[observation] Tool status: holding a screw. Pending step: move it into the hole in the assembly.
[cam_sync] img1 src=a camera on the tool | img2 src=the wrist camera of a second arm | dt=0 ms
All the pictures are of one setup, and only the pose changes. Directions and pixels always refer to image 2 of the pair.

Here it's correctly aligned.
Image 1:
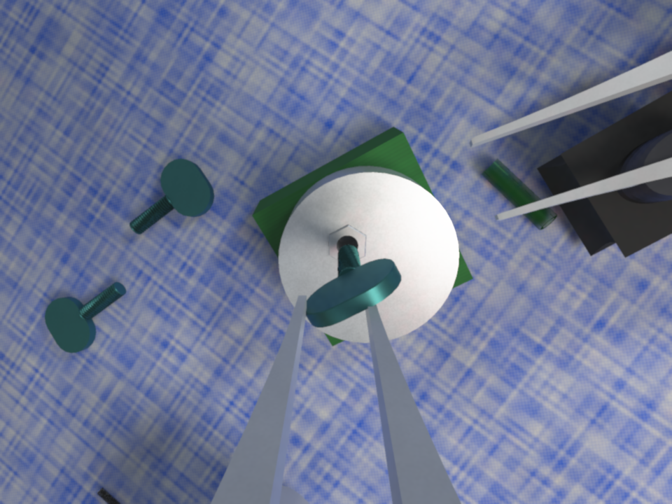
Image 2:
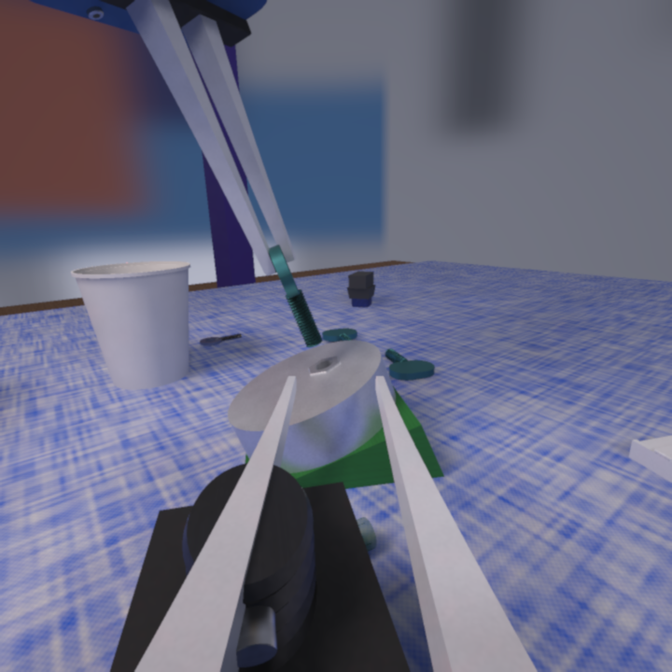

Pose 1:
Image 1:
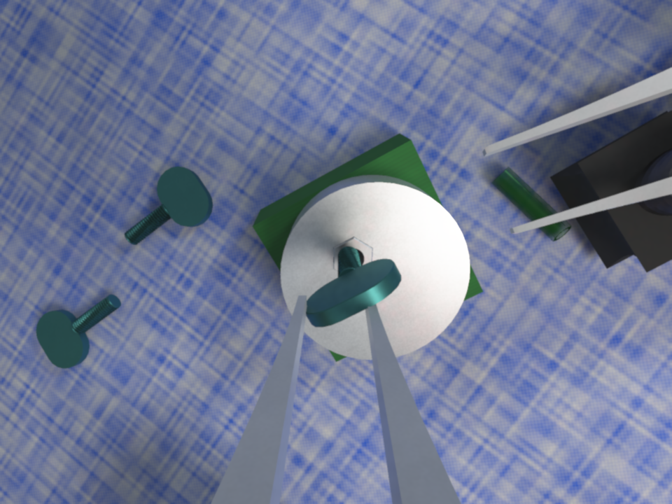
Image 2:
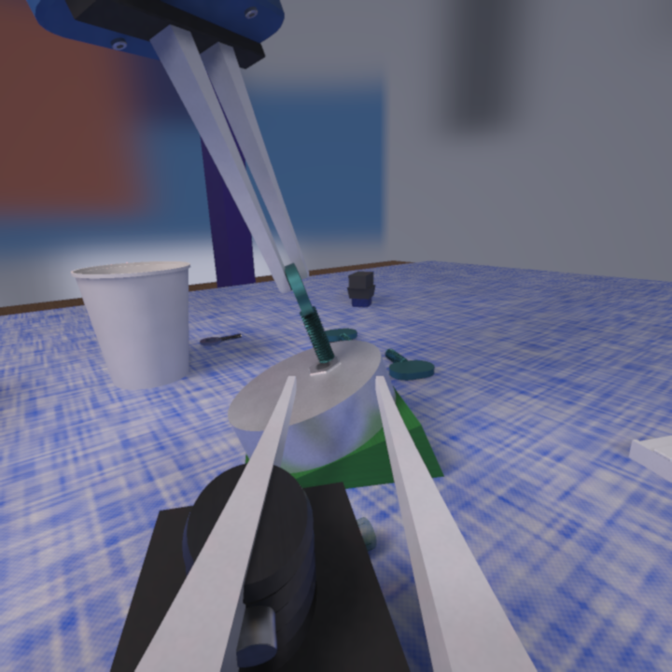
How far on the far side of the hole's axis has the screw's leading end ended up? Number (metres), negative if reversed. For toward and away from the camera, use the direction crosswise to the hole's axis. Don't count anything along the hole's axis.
+0.0007

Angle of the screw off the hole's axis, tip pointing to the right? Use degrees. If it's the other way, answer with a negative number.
-1

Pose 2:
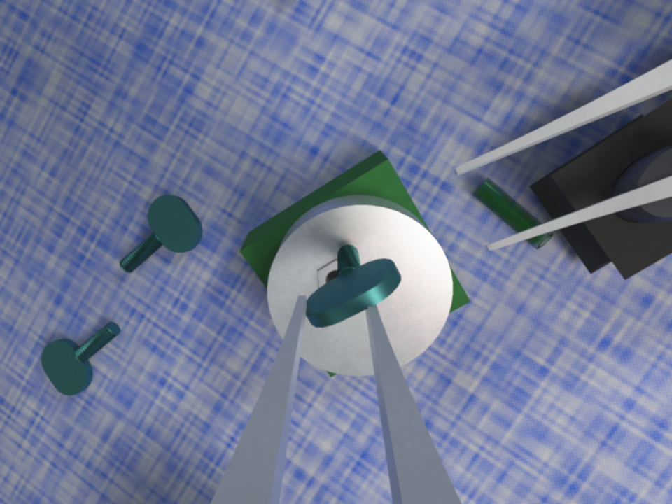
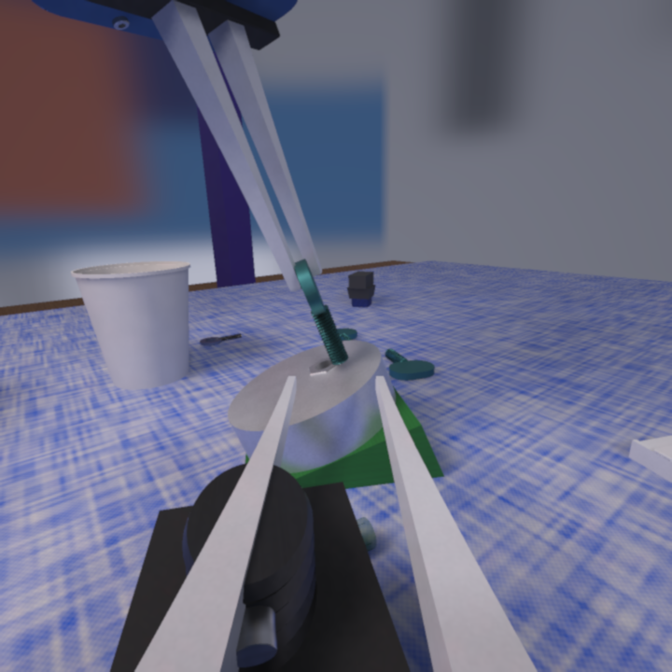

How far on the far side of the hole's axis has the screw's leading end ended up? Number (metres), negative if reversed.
-0.0094

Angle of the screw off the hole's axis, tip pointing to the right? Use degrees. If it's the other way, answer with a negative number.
0

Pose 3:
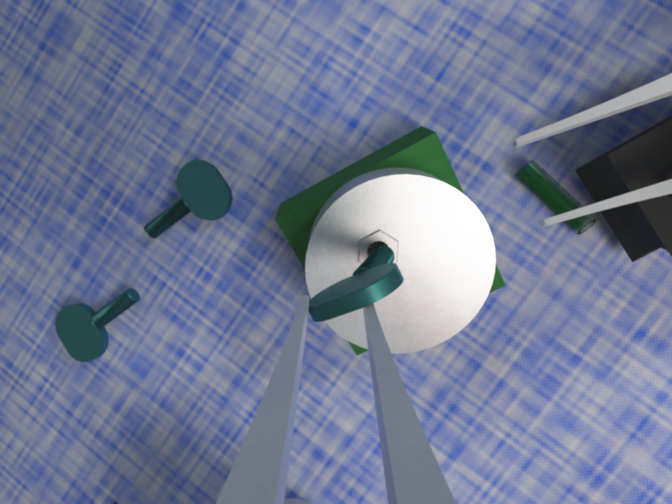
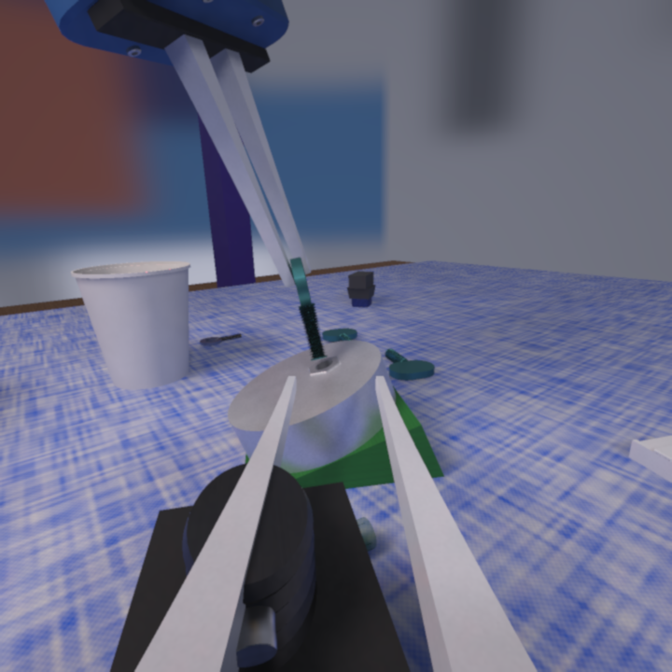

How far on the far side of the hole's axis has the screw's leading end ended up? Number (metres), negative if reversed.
-0.0015

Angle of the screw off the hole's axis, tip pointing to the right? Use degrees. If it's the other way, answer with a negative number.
-10

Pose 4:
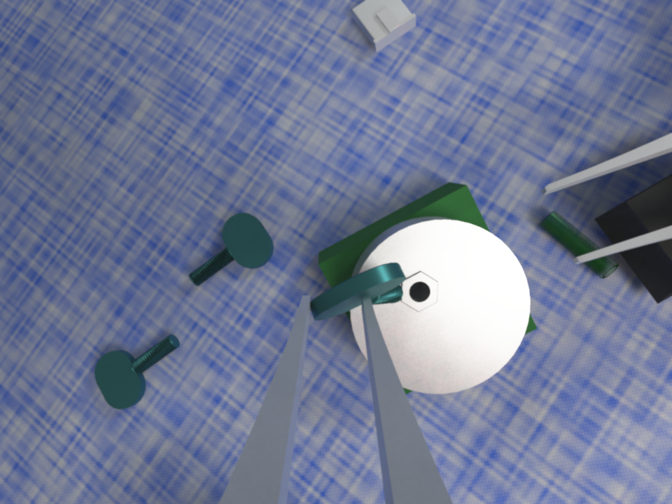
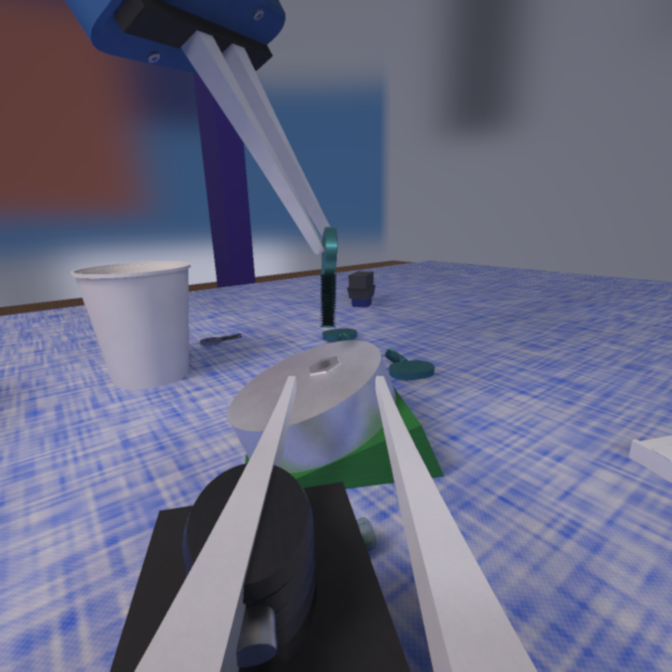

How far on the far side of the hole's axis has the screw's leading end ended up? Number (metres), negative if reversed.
+0.0094

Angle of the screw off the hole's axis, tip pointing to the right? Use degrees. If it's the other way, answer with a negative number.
-23

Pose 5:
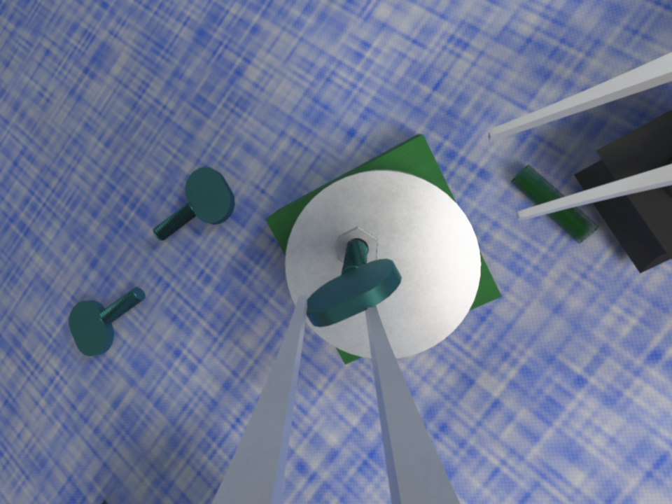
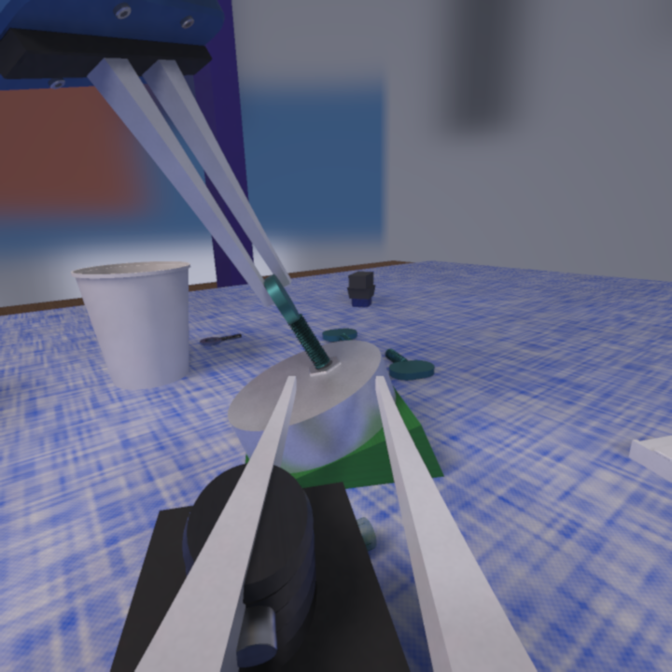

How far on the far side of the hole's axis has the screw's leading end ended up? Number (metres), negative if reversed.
+0.0001

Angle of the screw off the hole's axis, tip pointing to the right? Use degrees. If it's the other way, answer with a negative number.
+9
